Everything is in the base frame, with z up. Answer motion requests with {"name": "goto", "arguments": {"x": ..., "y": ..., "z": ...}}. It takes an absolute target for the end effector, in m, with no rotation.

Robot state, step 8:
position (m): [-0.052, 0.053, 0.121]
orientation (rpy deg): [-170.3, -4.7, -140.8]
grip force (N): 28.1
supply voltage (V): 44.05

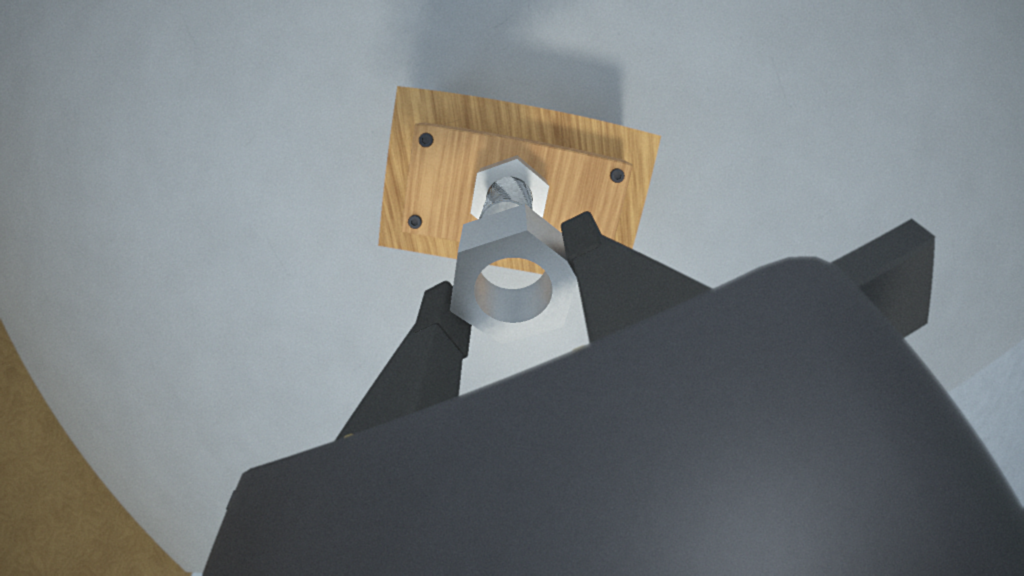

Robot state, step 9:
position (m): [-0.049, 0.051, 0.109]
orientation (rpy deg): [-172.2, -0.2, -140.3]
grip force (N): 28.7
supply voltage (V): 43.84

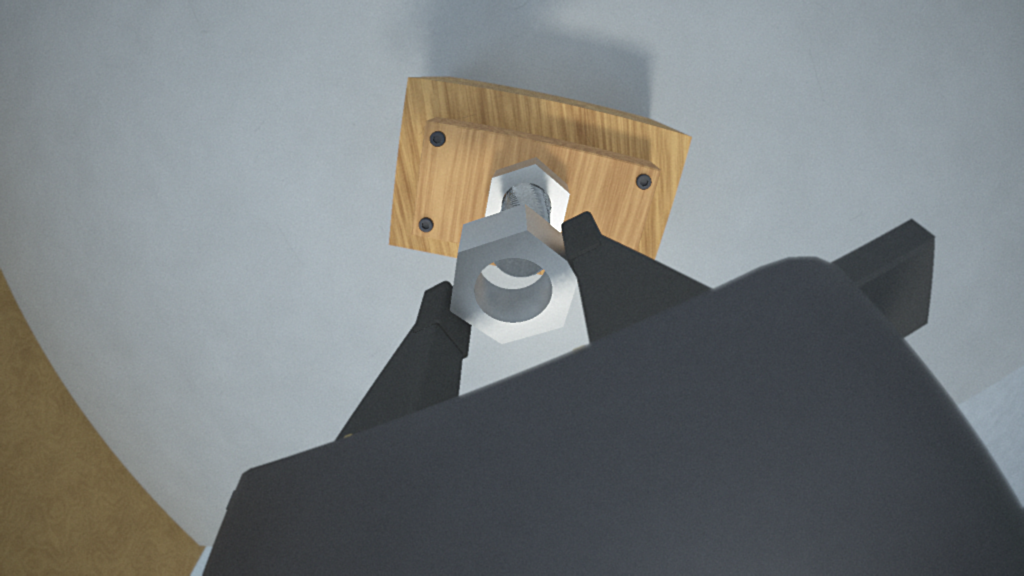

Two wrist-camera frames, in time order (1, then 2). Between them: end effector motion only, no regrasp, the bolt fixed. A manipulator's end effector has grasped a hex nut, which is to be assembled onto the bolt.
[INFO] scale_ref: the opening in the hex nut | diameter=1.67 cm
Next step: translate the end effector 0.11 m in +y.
{"name": "goto", "arguments": {"x": -0.049, "y": 0.161, "z": 0.109}}

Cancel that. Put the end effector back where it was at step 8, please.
{"name": "goto", "arguments": {"x": -0.052, "y": 0.053, "z": 0.121}}
